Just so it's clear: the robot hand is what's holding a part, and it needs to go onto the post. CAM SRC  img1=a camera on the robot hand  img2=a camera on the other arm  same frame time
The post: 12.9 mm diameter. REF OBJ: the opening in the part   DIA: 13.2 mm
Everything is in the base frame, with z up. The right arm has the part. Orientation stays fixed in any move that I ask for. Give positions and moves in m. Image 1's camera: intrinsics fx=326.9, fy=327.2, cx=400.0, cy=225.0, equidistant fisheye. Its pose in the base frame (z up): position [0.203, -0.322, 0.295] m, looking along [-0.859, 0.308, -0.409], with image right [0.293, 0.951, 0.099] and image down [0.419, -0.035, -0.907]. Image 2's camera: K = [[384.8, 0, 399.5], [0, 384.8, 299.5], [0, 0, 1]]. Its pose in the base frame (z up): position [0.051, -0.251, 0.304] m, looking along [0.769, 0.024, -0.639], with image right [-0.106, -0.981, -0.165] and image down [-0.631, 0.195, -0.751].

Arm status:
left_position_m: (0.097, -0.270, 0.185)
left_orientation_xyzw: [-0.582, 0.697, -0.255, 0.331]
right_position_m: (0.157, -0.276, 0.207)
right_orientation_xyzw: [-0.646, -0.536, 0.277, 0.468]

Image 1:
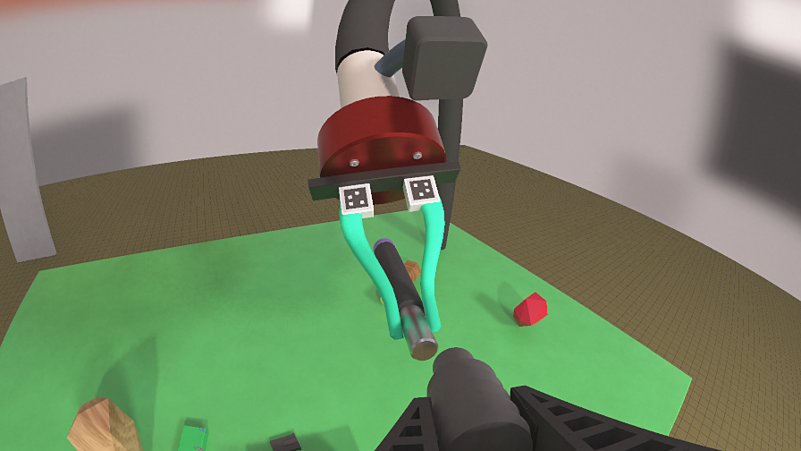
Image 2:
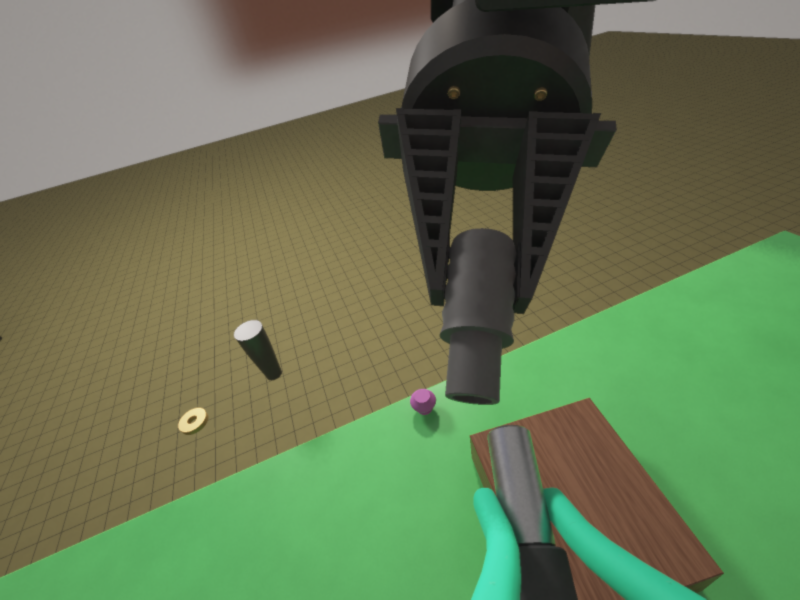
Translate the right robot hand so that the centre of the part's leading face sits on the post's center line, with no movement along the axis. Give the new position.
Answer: (0.156, -0.285, 0.207)
